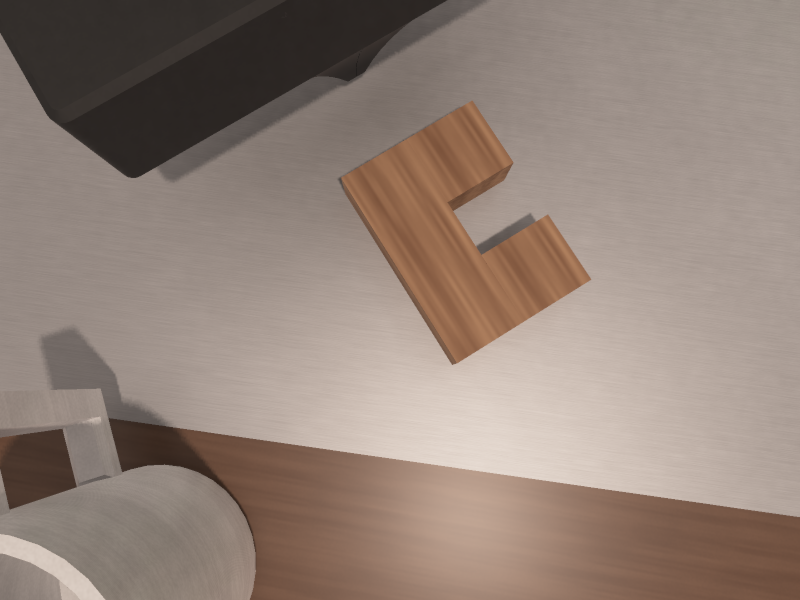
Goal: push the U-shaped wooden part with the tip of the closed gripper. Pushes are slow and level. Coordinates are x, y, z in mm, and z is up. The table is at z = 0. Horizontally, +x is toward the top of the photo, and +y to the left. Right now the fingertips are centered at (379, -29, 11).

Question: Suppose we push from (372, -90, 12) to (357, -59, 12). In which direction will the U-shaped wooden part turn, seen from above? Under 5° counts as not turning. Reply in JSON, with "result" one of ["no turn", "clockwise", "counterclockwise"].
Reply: {"result": "counterclockwise"}
